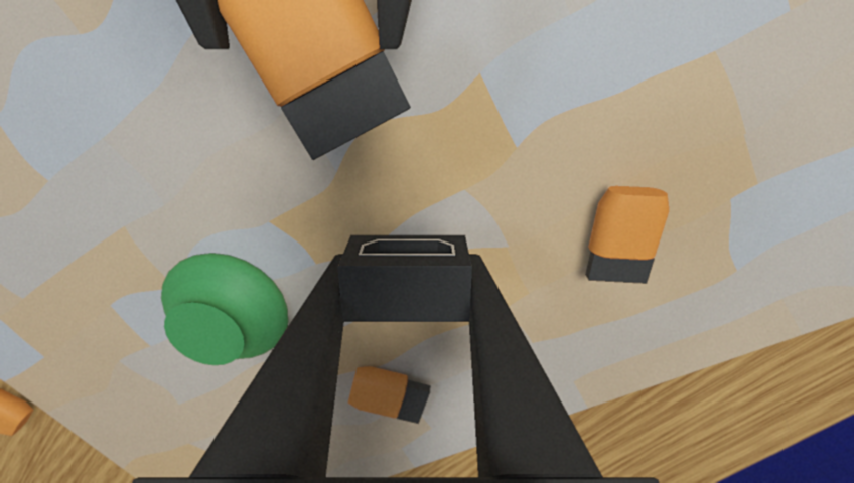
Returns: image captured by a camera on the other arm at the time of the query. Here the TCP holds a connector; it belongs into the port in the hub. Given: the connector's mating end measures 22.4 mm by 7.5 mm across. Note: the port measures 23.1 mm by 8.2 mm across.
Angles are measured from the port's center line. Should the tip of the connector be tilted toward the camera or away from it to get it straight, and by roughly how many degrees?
Away from the camera, 5.3°
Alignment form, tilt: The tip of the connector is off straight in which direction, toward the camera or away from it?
The tip is off straight by 5.3° toward the camera.
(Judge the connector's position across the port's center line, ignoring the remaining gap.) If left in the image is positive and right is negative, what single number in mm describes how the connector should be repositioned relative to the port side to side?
-9.3 mm
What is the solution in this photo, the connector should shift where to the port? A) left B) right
B
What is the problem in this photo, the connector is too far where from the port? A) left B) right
A
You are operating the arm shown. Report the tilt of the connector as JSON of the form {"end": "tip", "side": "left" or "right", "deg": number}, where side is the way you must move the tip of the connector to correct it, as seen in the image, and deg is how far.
{"end": "tip", "side": "left", "deg": 26.2}
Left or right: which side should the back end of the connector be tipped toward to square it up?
Right
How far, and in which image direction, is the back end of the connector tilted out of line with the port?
26.2° to the left
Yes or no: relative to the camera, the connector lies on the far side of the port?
No
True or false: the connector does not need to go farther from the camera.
False
